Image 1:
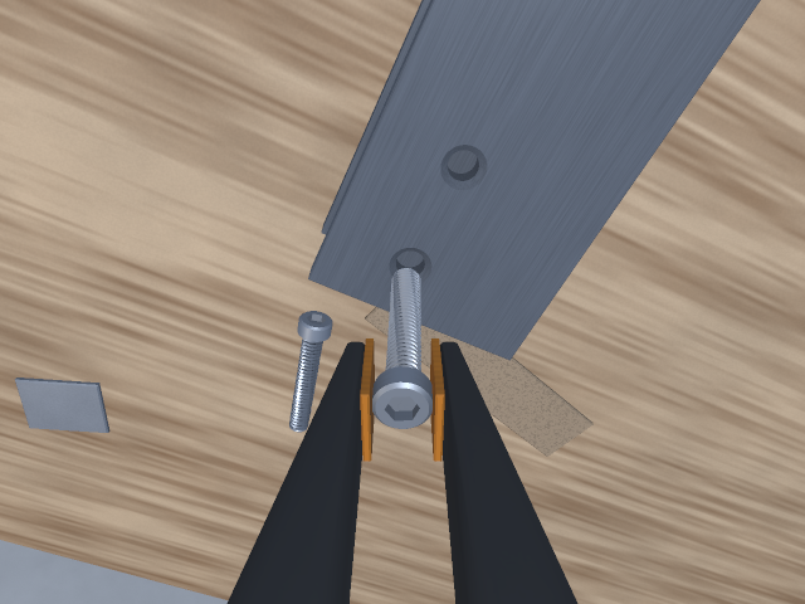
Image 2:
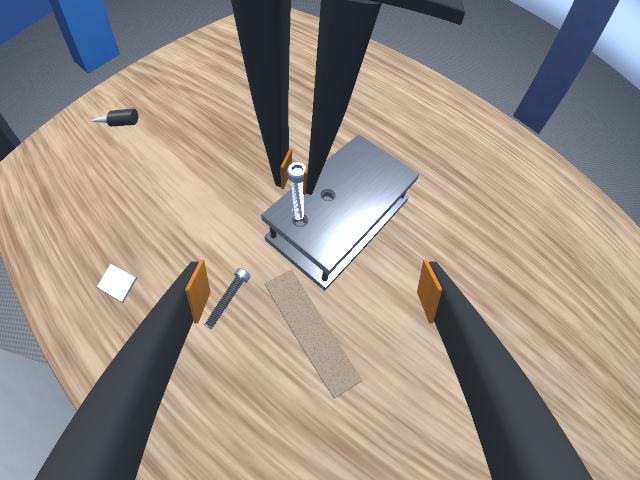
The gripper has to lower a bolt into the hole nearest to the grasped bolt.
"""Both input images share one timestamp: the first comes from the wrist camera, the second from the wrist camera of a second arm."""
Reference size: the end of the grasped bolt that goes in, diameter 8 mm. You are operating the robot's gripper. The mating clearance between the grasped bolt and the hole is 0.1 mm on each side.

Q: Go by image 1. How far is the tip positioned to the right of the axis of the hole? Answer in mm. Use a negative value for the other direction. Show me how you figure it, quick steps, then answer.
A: Tip at (406, 279), hole at (410, 267)
Gap along the axis ≈ 6.2 mm
Pushed straight in, it lands at (406, 269)
Its miss has a component of 4.4 px left
Scale that way ≈ 3.54 px/mm
Offset = 4.4 / 3.54 = 1.2 mm
Answer: -1.2
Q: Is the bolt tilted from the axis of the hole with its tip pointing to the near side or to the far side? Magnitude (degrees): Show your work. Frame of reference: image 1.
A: Tip at (406, 279)
50 mm back along its center line: (402, 400)
If it were straight, that would be at (407, 397)
The difference has a component of 3.1 px to the far side
At about 3.84 px/mm, that's 3.1 / 3.84 = 0.8 mm
Its tail end leans asin(0.8 / 50) = 1° that way, so its tip points to the near side
Answer: near side, 1 degree
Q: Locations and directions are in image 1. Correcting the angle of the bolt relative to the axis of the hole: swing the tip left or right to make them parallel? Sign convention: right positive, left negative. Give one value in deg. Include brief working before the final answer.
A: Tip at (406, 279)
50 mm back along its center line: (402, 400)
If it were straight, that would be at (407, 397)
The difference has a component of 5.1 px left
At about 4.92 px/mm, that's 5.1 / 4.92 = 1.0 mm
Its tail end leans asin(1.0 / 50) = 1° that way, so its tip points right
Answer: -1
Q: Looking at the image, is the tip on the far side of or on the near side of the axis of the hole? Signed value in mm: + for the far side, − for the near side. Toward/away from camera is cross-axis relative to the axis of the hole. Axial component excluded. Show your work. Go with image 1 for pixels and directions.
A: Image 1: tip at (406, 279), hole at (410, 267)
Image 2: tip at (298, 215), hole at (300, 220)
Let g be the gap along the axis, d the offset away from image 1's camera, and s the offset to the right in image 1
s ≈ -1.2 mm
In image 1 it looks 3.4 mm out along the axis: 0.46 g + 0.89 d + 0.01 s = 3.4
In image 2 it looks 3.1 mm out along the axis: 0.53 g - 0.82 d - 0.22 s = 3.1
Solving: g = 6.3 mm, d = 0.6 mm
Answer: 0.6
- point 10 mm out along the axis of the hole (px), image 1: (410, 284)
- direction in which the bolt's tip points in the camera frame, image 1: [0.02, -0.52, 0.85]
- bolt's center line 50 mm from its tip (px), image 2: (297, 171)
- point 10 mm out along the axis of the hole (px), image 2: (300, 212)
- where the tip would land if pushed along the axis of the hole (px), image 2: (298, 220)
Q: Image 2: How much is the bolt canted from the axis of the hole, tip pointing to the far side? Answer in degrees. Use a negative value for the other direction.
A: 1
